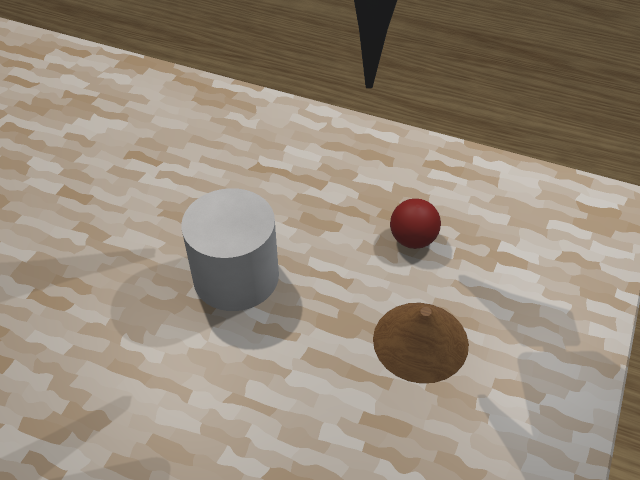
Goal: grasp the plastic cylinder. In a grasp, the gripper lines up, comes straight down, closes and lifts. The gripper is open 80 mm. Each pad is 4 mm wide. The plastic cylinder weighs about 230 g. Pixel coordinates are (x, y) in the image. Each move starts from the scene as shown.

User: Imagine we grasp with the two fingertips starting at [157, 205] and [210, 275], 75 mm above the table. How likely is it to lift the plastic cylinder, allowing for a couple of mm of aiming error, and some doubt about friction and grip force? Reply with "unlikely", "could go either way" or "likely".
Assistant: unlikely

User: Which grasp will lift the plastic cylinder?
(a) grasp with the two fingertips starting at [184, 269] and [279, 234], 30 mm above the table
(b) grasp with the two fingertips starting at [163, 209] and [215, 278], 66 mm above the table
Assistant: (a)

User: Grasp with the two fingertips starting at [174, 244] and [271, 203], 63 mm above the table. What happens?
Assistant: It's held firmly, and lifts cleanly.

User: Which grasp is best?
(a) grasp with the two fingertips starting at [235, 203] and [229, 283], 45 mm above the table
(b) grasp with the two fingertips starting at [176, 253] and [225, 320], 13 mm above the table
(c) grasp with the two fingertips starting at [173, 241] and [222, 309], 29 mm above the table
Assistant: (a)

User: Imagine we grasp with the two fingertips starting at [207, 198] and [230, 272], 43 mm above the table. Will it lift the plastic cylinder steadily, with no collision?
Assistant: No.

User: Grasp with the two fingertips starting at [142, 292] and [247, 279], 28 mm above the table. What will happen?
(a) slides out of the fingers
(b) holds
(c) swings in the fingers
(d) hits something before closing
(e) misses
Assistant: d
